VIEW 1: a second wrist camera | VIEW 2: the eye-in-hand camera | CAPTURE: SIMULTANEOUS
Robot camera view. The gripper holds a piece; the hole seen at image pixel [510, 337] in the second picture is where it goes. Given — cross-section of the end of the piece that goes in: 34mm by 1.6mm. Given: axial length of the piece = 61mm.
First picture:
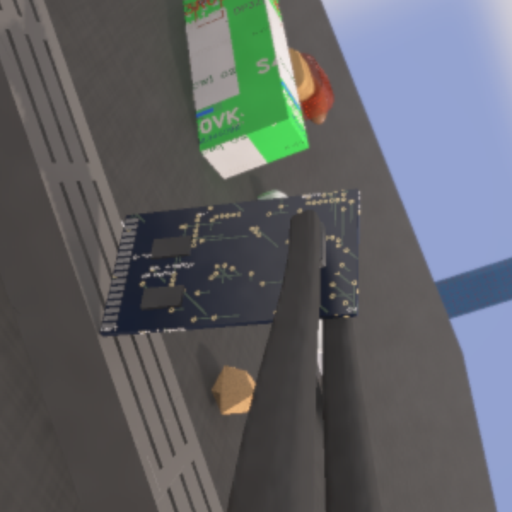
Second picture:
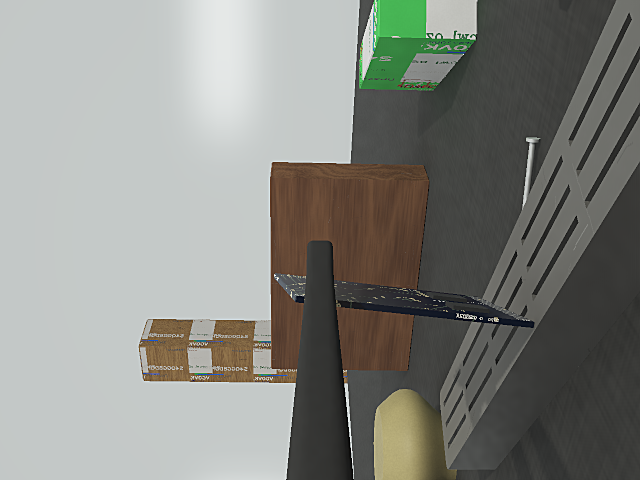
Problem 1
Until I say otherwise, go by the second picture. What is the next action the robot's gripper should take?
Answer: Tilt the piece's back end 5 degrees down in the image and 12 degrees away from the camera, pivoting on its tip. Twist it 40 degrees counterclockwise, as seen from its back end. Shift the piece 7.1 mm down in the image and 5.2 mm away from the camera. Then push it straight in.

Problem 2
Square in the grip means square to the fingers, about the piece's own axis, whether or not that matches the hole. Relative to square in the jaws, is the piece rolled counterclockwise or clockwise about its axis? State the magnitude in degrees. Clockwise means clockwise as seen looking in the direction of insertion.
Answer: 22 degrees counterclockwise

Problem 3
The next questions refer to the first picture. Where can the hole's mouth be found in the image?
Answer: (84, 249)

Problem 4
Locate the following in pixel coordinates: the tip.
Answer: (114, 273)

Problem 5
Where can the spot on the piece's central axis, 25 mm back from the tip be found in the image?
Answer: (209, 263)

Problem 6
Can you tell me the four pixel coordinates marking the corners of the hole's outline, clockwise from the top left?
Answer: (58, 182), (63, 181), (109, 315), (105, 316)

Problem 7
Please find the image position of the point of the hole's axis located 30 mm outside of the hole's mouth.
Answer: (194, 208)

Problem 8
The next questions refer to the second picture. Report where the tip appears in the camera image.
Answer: (503, 311)

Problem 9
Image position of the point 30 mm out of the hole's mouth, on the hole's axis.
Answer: (403, 335)

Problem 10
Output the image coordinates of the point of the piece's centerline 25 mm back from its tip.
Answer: (417, 301)

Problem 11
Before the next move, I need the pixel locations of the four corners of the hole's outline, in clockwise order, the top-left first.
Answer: (526, 304), (527, 310), (496, 365), (495, 359)

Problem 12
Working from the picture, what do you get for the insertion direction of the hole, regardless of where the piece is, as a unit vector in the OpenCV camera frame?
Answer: [1.00, 0.02, 0.03]

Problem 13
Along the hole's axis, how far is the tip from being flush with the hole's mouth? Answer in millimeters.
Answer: 3.3 mm

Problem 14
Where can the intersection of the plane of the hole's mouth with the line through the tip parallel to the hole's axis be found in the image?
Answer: (515, 311)

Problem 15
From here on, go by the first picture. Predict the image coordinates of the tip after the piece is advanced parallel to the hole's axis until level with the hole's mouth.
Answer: (102, 277)
